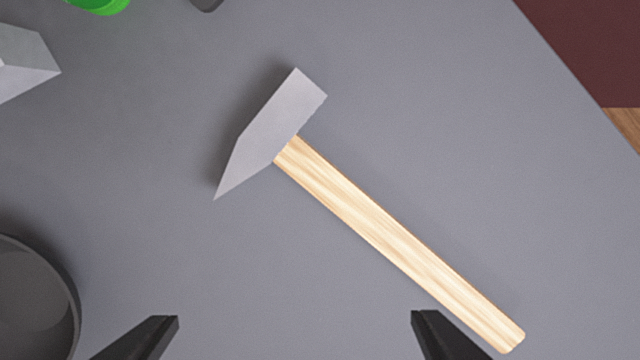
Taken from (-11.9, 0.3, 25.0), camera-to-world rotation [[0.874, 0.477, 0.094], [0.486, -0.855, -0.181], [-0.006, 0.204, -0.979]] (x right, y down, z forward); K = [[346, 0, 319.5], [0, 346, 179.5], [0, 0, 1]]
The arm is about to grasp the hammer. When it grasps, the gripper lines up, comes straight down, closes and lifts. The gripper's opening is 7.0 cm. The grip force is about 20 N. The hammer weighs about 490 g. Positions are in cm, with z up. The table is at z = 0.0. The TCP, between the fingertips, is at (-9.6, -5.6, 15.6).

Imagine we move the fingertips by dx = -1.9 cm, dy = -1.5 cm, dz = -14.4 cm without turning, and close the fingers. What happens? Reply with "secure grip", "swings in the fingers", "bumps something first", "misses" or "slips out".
bumps something first
